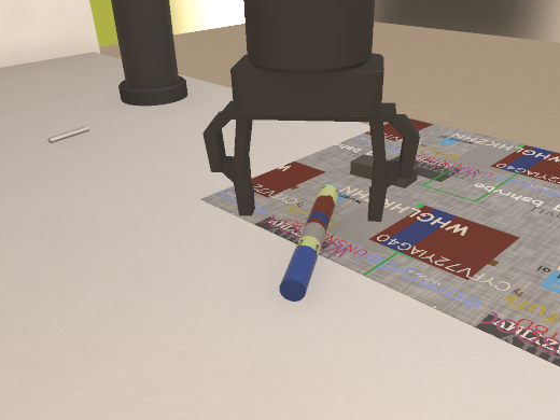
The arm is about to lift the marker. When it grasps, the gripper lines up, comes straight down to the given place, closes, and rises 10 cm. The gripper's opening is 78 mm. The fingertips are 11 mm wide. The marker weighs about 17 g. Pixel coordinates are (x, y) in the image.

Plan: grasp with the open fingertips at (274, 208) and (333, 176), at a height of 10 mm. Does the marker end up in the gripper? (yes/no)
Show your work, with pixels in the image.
Way in: clear.
Between the pads: nothing. They close 3 mm to the side of it.
Answer: no
